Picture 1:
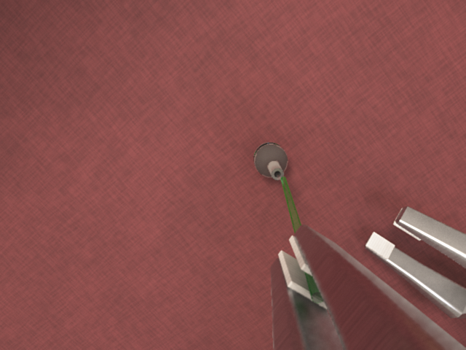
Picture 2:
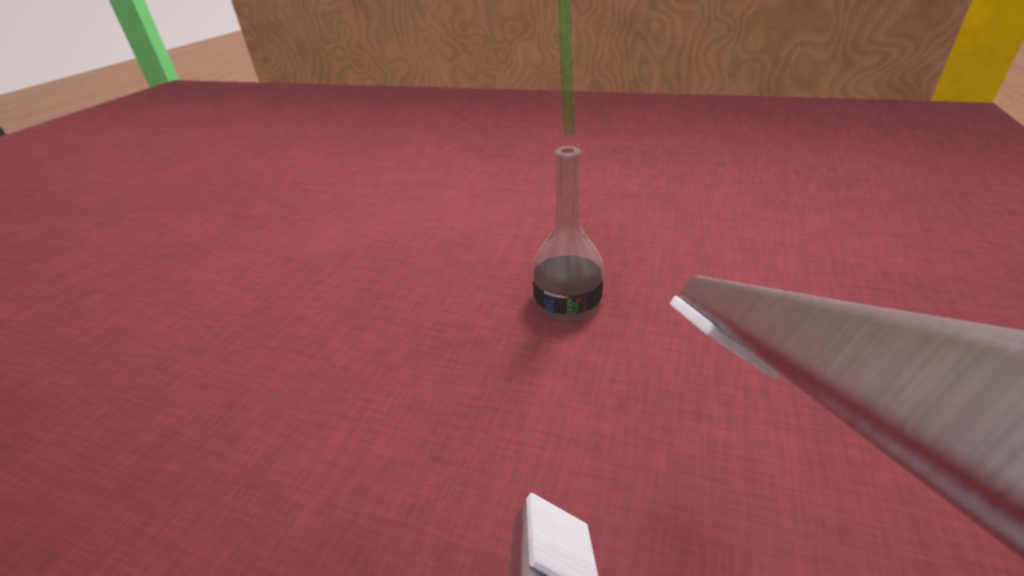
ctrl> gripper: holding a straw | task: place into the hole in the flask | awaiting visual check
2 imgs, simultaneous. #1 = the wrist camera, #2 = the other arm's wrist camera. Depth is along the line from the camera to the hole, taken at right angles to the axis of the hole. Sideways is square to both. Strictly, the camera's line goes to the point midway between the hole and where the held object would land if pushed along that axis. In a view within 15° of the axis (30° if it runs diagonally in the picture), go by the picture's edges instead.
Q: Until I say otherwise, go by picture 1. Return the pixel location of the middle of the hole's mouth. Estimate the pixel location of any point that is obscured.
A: [277, 174]

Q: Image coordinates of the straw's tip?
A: [283, 179]

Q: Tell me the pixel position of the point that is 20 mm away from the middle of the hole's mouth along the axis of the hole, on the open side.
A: [280, 180]

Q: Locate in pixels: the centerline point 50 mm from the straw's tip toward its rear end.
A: [289, 199]

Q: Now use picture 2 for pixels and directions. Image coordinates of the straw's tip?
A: [569, 134]

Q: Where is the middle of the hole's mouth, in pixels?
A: [567, 150]

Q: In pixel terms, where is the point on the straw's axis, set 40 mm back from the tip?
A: [564, 17]

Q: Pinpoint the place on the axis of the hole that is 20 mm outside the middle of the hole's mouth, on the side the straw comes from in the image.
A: [567, 99]

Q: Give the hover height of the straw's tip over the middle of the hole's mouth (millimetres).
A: 8.2 mm

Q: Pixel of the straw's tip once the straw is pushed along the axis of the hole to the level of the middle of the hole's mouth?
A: [569, 154]

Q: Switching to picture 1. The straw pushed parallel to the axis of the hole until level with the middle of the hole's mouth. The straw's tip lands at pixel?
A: [282, 176]

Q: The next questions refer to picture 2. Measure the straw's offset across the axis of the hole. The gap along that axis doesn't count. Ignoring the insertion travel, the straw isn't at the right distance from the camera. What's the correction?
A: Move it farther from the camera.

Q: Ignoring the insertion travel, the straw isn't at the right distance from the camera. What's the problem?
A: It's too close to the camera.
